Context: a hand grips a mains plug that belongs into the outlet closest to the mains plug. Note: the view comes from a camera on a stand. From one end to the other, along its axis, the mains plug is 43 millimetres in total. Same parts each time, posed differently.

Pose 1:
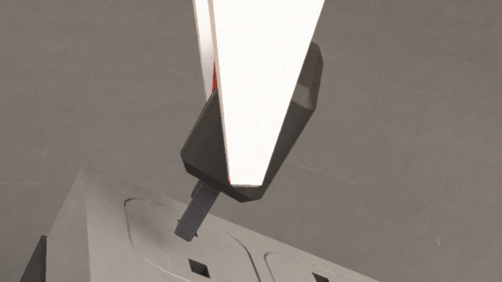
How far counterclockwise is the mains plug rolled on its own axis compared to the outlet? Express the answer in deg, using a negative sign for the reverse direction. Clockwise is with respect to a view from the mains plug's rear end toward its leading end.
-14.2
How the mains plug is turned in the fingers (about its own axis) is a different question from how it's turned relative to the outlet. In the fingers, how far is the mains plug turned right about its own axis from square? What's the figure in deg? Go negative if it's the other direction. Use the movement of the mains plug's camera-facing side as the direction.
-8.8
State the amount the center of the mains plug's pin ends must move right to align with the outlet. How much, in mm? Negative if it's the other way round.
4
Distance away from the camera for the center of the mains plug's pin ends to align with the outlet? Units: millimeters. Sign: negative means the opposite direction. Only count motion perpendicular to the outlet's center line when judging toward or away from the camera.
1
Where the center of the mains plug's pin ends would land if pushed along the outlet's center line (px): (178, 241)

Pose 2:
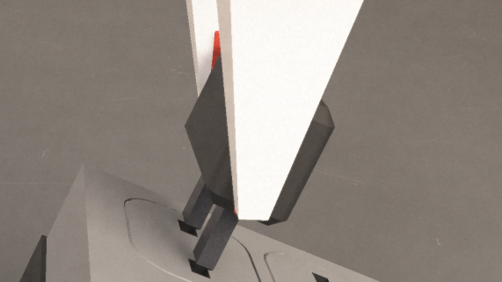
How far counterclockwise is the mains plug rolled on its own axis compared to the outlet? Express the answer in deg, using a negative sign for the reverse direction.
0.0
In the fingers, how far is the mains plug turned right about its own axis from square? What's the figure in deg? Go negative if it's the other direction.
0.0
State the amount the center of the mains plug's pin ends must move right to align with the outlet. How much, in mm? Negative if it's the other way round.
0
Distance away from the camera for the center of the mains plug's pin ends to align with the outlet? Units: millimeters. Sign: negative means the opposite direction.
0
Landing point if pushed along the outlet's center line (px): (193, 247)
